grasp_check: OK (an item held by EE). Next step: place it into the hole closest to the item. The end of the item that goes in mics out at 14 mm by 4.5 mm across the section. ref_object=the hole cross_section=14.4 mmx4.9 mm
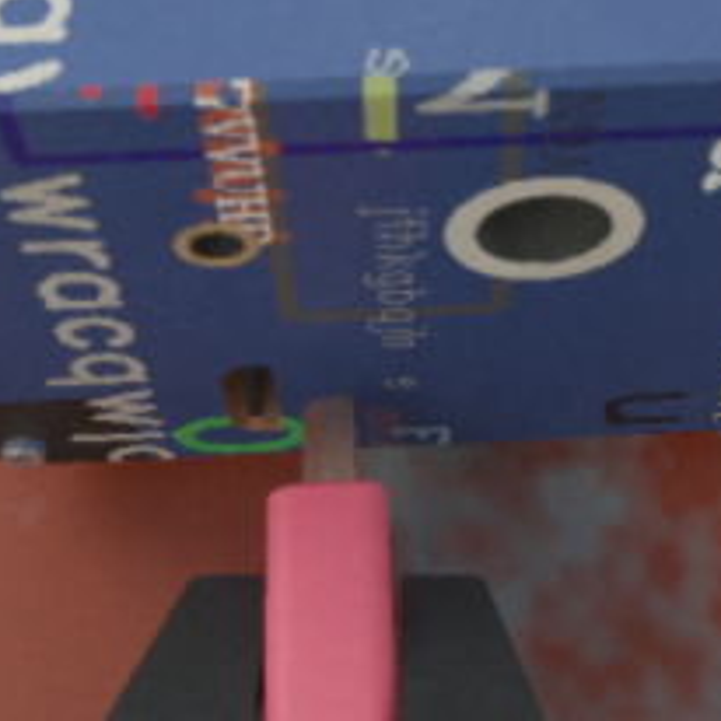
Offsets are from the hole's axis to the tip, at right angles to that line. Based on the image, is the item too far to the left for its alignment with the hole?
No
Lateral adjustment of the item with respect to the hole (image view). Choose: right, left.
Left
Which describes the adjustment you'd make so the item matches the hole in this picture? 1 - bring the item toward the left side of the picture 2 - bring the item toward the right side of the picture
1
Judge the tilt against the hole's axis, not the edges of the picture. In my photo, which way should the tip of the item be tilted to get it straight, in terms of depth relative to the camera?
Toward the camera
